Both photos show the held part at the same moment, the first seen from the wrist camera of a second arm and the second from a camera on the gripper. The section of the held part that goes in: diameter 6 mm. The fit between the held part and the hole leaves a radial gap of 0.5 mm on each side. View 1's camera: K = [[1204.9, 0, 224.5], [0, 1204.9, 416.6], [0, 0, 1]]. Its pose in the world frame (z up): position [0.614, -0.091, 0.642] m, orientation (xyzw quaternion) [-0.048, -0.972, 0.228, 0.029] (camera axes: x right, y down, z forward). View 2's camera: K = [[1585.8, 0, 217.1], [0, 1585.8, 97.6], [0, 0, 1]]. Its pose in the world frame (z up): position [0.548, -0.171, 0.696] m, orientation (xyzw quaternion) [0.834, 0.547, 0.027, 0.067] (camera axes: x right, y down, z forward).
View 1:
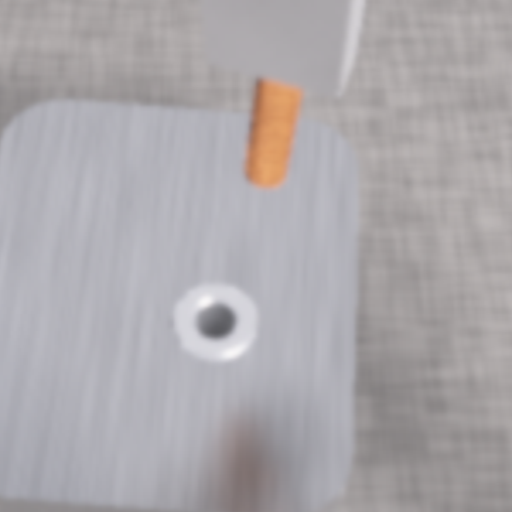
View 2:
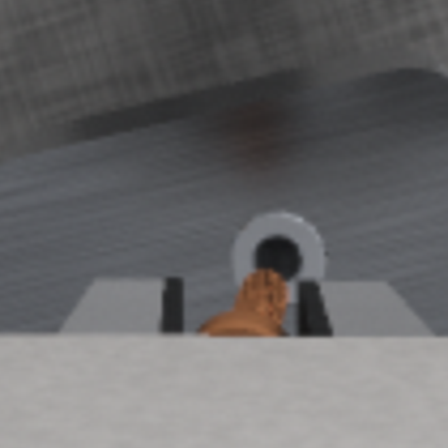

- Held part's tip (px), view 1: (265, 172)
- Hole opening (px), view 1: (215, 319)
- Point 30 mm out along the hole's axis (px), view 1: (221, 207)
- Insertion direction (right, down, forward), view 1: [-0.03, 0.45, 0.89]
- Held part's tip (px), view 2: (264, 293)
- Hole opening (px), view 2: (277, 260)
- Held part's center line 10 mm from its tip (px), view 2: (257, 314)
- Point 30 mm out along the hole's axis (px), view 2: (279, 319)
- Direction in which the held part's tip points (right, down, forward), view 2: [0.10, -0.11, 0.99]
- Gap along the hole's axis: 37.5 mm
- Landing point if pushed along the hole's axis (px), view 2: (264, 224)
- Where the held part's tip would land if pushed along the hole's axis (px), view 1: (250, 318)
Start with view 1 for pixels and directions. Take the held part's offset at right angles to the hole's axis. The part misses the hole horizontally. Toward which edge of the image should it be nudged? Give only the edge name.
left
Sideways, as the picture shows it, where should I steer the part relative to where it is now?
Further left
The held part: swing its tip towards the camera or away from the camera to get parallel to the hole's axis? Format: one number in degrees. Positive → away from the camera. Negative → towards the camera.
3.9
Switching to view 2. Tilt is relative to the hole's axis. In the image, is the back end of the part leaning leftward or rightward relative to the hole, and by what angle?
Leftward, 4.4°
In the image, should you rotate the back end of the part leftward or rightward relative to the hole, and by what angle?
Rightward, 4.4°
